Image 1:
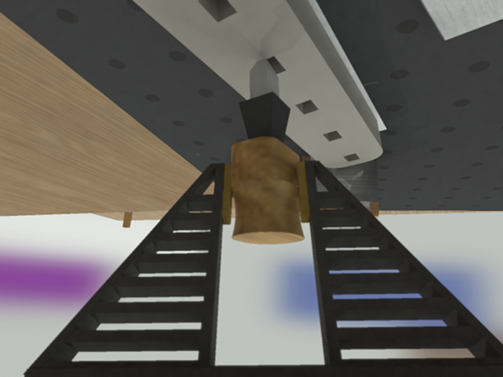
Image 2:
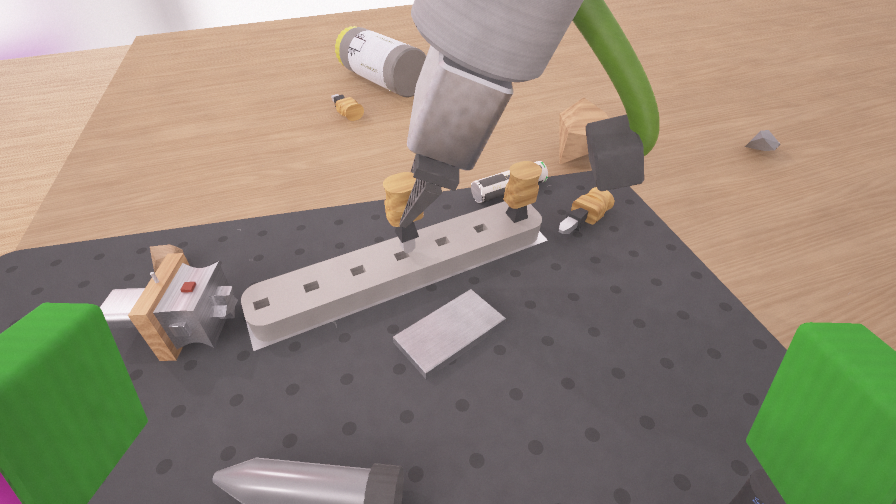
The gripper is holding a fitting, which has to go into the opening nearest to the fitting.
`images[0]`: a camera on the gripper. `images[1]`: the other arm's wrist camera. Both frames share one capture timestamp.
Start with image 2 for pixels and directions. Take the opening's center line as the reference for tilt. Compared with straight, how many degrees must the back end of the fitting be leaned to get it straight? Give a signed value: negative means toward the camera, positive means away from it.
-2°

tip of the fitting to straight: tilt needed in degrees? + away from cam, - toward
+2°

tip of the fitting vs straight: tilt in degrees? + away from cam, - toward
-2°

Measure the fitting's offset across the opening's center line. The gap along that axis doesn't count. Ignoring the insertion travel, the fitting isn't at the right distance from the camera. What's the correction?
Bring it closer to the camera.

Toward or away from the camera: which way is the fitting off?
Away from the camera

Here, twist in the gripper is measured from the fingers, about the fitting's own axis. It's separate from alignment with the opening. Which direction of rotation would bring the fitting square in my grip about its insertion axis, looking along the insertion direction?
Clockwise

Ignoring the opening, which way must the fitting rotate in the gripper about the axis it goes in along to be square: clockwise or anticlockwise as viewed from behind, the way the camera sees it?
clockwise

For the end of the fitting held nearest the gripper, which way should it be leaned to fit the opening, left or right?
right

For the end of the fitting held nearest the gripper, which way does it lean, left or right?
left

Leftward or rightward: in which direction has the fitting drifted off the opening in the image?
Rightward
